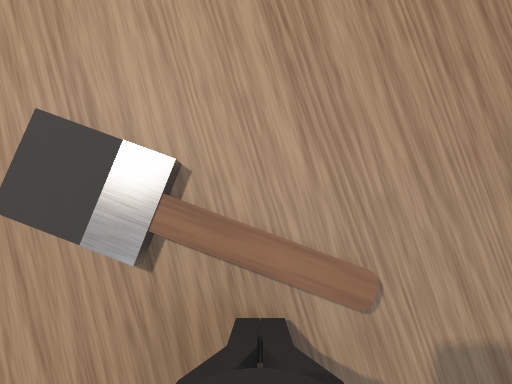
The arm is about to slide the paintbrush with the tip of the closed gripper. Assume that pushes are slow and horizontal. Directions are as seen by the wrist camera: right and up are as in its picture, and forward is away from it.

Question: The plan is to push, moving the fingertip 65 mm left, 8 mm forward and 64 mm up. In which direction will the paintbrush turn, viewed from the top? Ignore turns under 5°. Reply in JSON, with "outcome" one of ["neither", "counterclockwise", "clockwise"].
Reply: {"outcome": "neither"}

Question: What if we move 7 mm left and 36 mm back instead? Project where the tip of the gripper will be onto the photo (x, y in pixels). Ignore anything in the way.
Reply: (240, 370)
